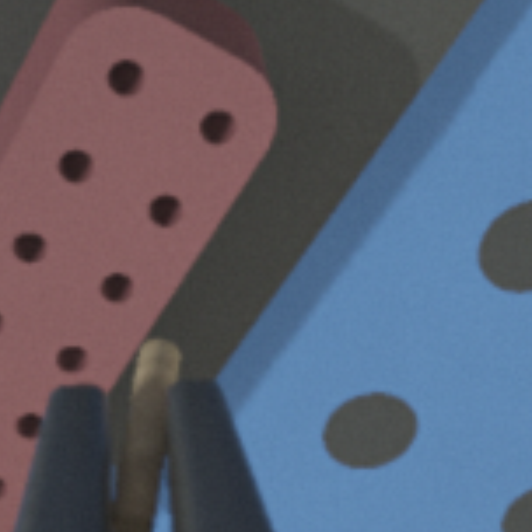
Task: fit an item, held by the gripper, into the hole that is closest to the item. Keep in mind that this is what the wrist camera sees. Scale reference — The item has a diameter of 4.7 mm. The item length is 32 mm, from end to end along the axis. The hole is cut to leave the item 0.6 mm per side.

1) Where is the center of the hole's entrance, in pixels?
(126, 78)
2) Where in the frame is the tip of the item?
(160, 354)
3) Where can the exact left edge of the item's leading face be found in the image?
(140, 355)
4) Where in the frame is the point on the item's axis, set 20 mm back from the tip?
(142, 460)
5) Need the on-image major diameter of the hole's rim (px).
38
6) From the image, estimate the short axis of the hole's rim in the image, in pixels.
37
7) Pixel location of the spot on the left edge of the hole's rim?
(107, 80)
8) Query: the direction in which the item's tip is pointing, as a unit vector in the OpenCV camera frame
[0.07, -0.69, 0.72]
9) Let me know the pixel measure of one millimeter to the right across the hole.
6.4
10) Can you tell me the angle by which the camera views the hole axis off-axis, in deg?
24
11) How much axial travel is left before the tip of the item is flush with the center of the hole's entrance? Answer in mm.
74.4 mm
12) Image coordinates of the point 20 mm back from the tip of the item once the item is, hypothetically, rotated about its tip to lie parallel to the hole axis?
(172, 460)
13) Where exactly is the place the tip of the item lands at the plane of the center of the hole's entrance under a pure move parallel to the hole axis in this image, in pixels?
(126, 81)
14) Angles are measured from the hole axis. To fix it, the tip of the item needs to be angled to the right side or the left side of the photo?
It needs to be angled to the left side.
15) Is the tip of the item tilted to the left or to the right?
The tip is tilted to the right.
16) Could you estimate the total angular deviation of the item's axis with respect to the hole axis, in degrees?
9
